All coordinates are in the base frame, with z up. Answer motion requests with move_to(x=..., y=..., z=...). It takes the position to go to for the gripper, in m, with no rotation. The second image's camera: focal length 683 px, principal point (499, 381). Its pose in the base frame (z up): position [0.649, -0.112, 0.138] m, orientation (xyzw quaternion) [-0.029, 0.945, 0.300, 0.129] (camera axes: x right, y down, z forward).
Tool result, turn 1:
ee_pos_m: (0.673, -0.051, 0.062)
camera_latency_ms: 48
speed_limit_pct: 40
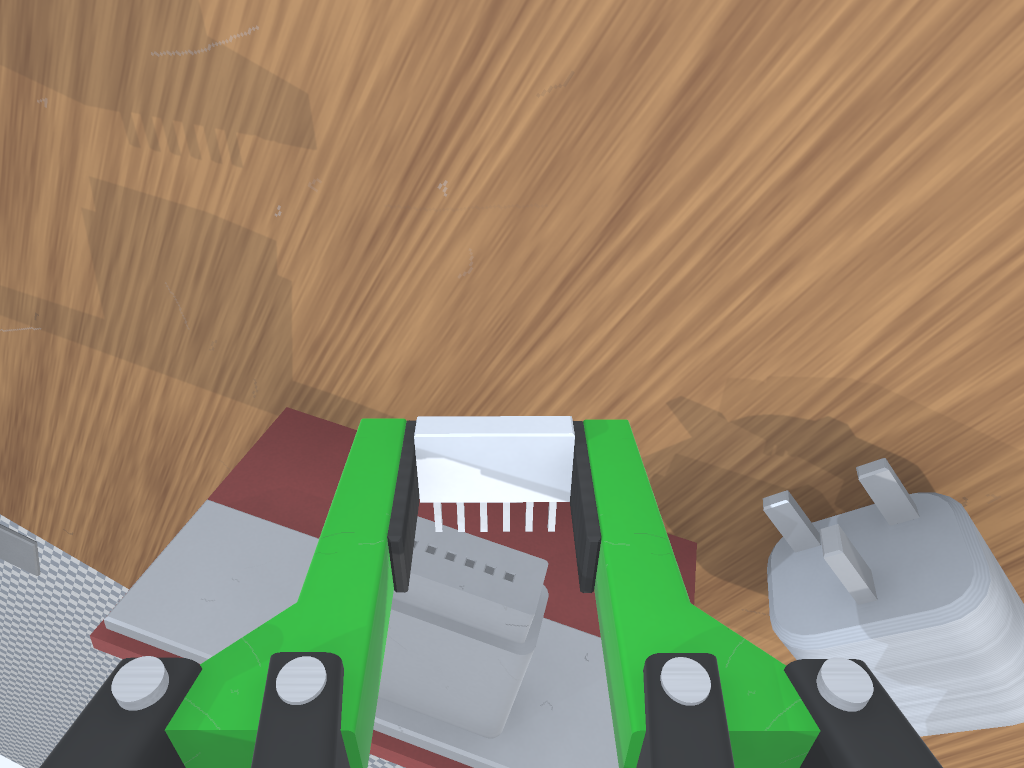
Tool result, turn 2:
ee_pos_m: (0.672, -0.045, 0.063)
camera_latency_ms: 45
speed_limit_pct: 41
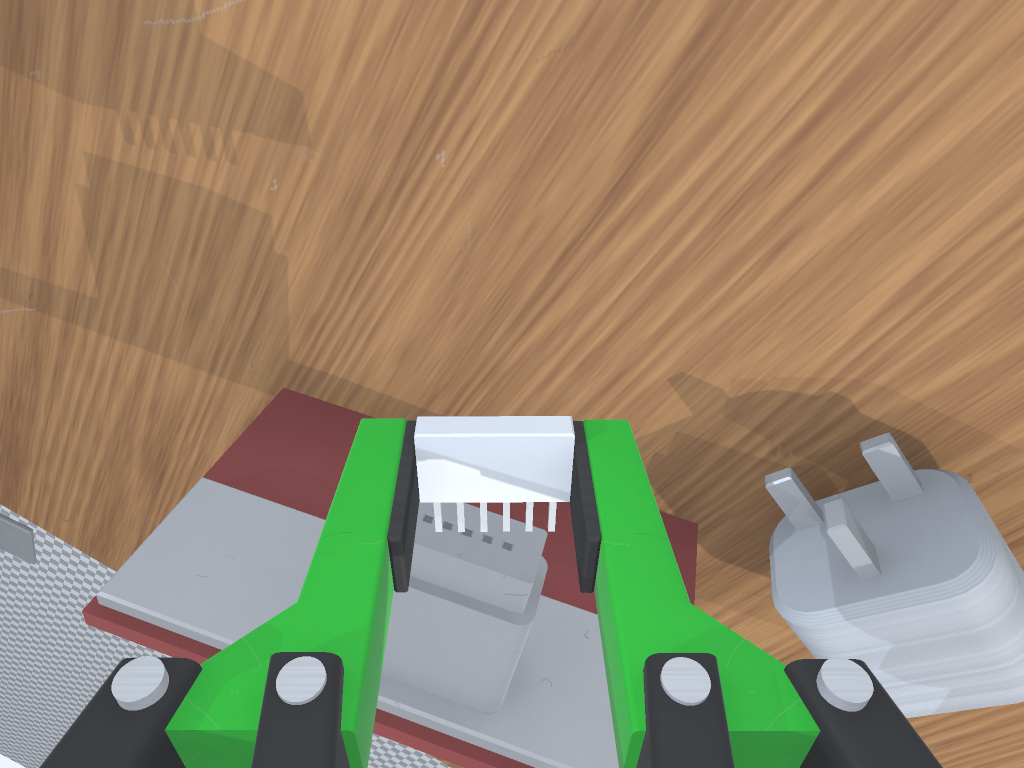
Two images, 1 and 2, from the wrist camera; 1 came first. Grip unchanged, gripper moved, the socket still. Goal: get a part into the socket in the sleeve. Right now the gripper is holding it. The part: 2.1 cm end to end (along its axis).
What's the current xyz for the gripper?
(0.672, -0.045, 0.063)
